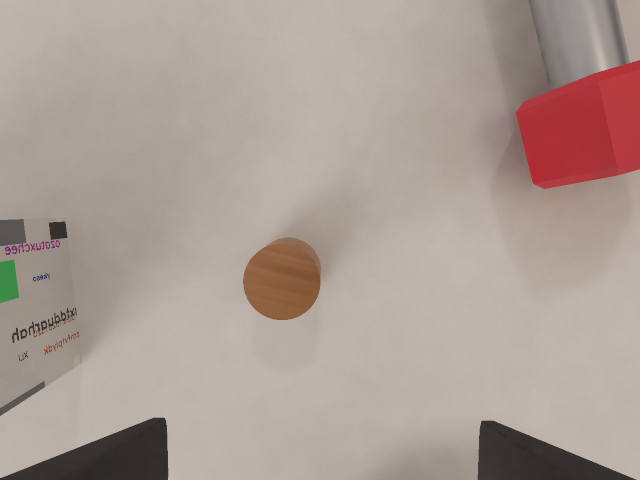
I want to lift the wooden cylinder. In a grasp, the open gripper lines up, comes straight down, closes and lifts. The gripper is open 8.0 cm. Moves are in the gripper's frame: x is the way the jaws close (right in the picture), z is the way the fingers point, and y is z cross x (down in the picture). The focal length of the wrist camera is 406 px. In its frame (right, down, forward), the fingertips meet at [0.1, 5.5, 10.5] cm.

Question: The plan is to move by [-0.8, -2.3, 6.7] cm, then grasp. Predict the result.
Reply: It's held firmly, and lifts cleanly.

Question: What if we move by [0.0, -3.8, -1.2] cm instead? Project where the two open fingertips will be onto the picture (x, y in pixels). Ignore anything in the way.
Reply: [141, 319] and [506, 322]

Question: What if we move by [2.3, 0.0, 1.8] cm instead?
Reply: [267, 415] and [532, 417]
